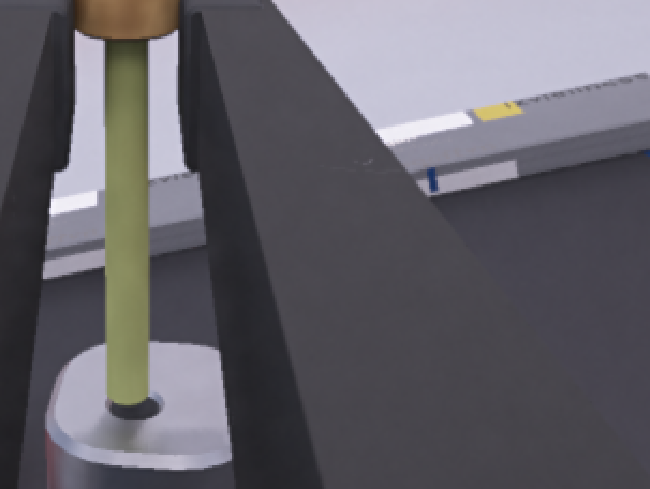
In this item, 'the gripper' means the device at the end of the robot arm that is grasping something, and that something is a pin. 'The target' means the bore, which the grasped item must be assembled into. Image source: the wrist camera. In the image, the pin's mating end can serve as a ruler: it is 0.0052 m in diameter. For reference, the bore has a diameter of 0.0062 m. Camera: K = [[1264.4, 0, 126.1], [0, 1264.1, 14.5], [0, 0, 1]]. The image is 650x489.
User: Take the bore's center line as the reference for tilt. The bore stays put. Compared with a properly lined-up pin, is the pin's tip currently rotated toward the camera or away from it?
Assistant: The tip is rotated 2° toward the camera.
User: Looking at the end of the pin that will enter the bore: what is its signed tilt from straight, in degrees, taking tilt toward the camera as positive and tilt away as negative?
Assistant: 2°
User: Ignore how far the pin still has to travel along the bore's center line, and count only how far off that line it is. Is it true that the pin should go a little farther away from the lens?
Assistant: Yes
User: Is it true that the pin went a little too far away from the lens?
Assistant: No
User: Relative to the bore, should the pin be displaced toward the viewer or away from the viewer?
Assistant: Away from the viewer
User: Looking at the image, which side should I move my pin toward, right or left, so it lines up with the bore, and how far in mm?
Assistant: Right, 0.9 mm
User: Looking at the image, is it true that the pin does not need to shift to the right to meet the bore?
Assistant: No
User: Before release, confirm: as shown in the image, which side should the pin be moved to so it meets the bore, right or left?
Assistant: Right
